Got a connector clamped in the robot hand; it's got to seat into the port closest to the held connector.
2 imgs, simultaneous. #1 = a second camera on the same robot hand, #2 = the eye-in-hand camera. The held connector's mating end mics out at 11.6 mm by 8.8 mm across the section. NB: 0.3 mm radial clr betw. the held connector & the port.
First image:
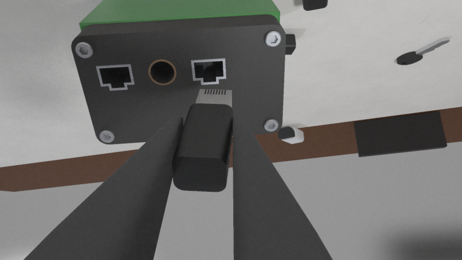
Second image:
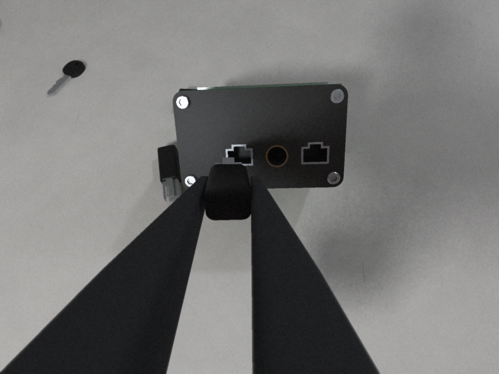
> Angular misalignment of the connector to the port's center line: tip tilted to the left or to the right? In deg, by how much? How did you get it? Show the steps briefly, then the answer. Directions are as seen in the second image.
Tip at [228, 169]
30 mm back along its center line: [228, 189]
If it were straight, that would be at [217, 189]
The difference has a component of 10.8 px to the right
At about 2.83 px/mm, that's 10.8 / 2.83 = 3.8 mm
Its back end leans asin(3.8 / 30) = 7° that way, so its tip points to the left
=> Left, 7°
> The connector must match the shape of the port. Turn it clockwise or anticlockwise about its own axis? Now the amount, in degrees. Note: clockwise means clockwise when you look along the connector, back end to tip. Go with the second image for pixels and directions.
Anticlockwise, 3°
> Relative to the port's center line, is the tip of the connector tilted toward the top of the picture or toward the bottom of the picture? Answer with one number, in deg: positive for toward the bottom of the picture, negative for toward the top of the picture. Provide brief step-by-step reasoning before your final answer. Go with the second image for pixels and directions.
Tip at [228, 169]
30 mm back along its center line: [228, 189]
If it were straight, that would be at [217, 189]
The difference has a component of 0.8 px toward the top of the picture
At about 2.71 px/mm, that's 0.8 / 2.71 = 0.3 mm
Its back end leans asin(0.3 / 30) = 1° that way, so its tip points toward the bottom of the picture
=> 1
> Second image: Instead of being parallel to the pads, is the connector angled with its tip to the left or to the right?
Left
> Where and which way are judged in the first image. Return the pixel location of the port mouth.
[208, 69]
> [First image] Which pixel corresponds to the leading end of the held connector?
[216, 97]
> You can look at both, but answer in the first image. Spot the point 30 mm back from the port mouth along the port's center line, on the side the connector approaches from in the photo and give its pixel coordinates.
[209, 102]
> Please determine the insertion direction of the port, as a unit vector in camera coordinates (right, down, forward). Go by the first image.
[-0.06, -0.53, 0.85]
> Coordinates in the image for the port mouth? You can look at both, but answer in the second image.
[239, 157]
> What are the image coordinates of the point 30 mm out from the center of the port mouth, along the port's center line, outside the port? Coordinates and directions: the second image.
[232, 171]
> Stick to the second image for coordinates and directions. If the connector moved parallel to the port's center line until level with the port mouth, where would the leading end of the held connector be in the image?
[235, 157]
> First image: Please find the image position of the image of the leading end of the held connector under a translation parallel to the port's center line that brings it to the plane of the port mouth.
[214, 69]
